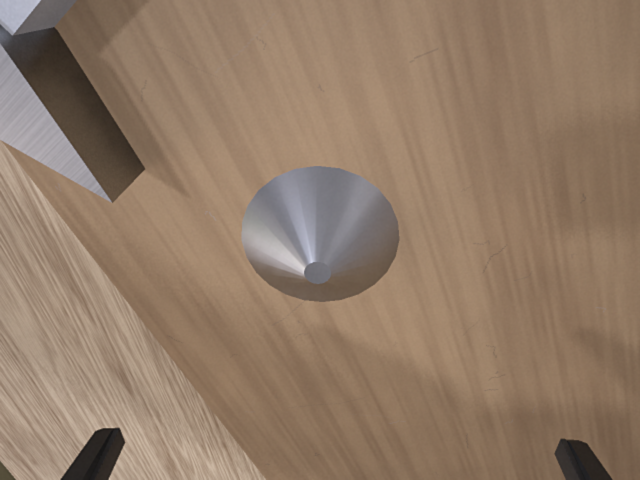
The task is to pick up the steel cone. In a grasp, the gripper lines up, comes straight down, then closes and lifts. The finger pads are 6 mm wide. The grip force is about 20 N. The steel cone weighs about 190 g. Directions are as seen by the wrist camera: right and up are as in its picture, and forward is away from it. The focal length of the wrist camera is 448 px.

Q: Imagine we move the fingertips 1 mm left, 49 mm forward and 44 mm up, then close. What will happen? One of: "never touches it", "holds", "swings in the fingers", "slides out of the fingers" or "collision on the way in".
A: slides out of the fingers

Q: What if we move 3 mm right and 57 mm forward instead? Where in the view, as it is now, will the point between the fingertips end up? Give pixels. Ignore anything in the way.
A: (337, 370)

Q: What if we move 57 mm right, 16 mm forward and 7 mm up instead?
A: (541, 387)

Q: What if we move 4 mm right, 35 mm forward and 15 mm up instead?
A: (343, 344)

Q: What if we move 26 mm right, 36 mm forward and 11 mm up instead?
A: (412, 354)

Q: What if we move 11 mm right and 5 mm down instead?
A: (380, 460)

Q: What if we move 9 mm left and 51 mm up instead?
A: (296, 227)
